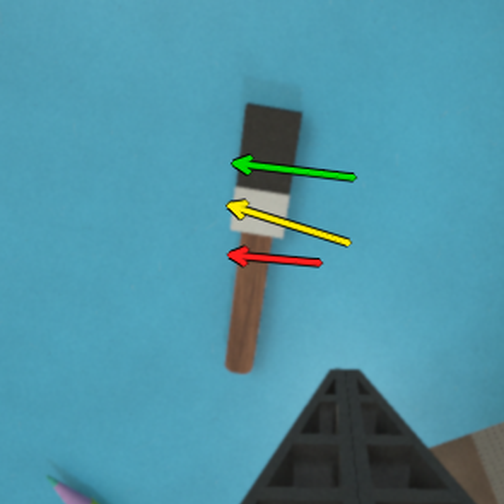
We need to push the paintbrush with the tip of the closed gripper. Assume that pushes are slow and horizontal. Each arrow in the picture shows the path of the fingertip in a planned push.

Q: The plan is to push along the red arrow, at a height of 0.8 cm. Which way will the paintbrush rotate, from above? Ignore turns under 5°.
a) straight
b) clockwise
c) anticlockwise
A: b
